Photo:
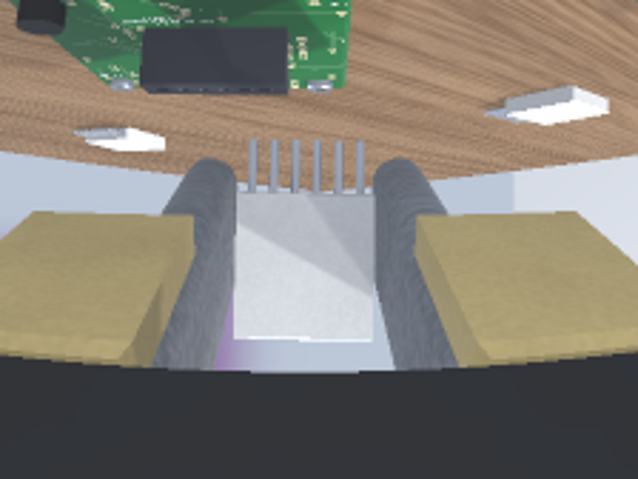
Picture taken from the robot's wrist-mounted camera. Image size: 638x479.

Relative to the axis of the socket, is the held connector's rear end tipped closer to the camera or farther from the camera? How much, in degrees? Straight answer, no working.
0 degrees
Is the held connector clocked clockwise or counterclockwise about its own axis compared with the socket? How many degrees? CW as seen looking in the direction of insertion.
2 degrees clockwise
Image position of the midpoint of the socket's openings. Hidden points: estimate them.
(214, 89)
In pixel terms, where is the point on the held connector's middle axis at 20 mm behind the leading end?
(304, 262)
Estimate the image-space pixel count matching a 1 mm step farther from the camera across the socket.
1.5
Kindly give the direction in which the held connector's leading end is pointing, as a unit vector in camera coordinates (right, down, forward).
[0.02, -0.98, 0.22]
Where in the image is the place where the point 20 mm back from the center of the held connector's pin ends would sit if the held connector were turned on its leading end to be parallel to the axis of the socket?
(304, 262)
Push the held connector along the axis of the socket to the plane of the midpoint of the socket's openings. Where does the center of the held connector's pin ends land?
(307, 93)
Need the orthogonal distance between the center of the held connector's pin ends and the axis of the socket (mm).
15.7
